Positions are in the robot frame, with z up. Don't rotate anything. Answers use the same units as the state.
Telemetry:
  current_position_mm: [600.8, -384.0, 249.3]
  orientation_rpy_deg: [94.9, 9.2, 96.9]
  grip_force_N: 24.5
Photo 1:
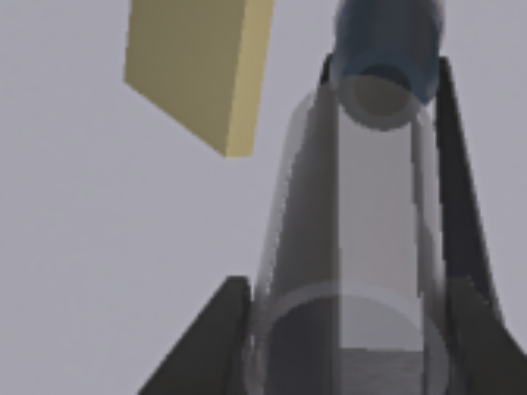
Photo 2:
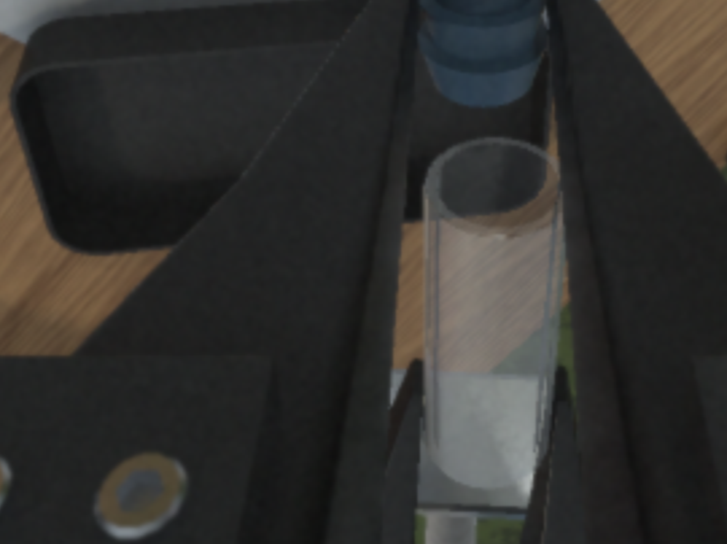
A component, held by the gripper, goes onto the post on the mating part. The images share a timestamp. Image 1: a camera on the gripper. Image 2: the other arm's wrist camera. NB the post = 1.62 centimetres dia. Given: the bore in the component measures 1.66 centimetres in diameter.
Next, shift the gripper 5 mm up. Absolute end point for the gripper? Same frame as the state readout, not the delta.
[600.8, -384.0, 254.3]
